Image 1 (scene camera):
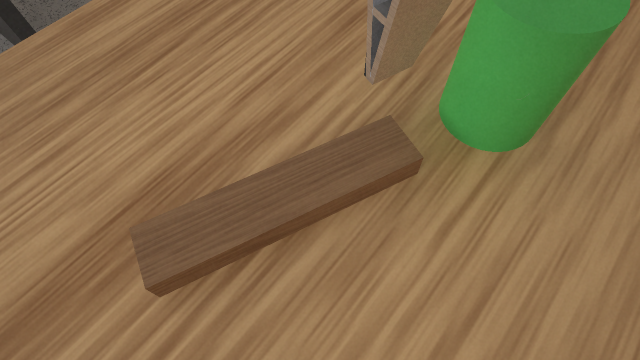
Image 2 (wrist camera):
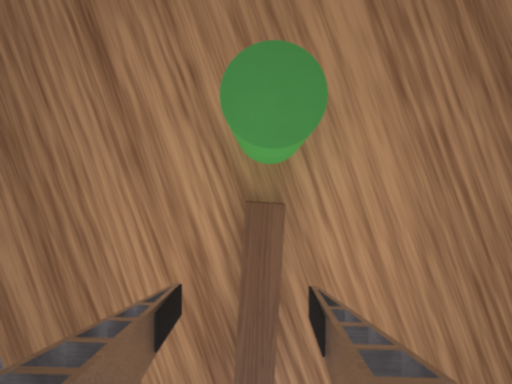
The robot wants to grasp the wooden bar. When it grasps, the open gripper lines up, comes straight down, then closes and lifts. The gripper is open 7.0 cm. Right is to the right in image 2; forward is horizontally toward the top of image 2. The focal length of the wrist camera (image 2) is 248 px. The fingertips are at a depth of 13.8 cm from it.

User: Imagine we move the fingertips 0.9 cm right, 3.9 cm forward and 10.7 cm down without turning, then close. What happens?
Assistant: It's held firmly, and lifts cleanly.

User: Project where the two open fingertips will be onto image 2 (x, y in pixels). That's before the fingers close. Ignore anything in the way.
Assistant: (226, 212) and (298, 212)
